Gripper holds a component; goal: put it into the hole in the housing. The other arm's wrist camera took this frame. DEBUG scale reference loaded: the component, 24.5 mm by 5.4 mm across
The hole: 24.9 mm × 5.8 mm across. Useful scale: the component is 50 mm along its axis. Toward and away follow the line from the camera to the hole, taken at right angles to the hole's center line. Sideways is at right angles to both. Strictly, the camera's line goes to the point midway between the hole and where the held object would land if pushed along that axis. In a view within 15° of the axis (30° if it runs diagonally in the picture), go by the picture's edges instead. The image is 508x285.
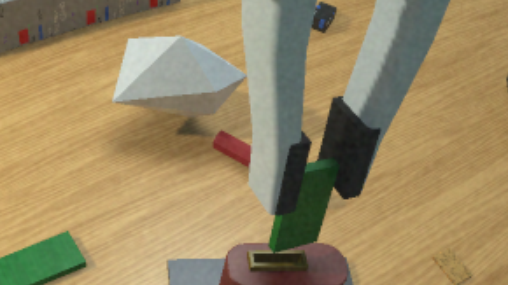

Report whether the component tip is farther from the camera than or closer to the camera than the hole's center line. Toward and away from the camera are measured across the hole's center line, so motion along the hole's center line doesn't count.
Farther

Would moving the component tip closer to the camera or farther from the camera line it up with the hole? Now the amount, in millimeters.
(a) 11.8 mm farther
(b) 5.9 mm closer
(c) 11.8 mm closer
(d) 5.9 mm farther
b

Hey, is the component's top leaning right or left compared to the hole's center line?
Left

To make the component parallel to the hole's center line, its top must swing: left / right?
Right

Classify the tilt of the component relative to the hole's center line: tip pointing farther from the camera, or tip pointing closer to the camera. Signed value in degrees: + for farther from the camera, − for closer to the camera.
-4.6

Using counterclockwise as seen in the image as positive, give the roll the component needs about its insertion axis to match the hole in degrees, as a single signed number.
-16.7

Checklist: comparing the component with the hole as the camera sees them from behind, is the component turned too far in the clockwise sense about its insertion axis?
No
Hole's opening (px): (278, 258)
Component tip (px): (292, 243)
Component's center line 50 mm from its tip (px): (313, 166)
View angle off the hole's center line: 37.9°
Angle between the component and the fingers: 0.0°
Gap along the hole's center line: 7.0 mm
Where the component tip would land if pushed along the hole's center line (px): (289, 252)
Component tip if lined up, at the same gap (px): (281, 249)
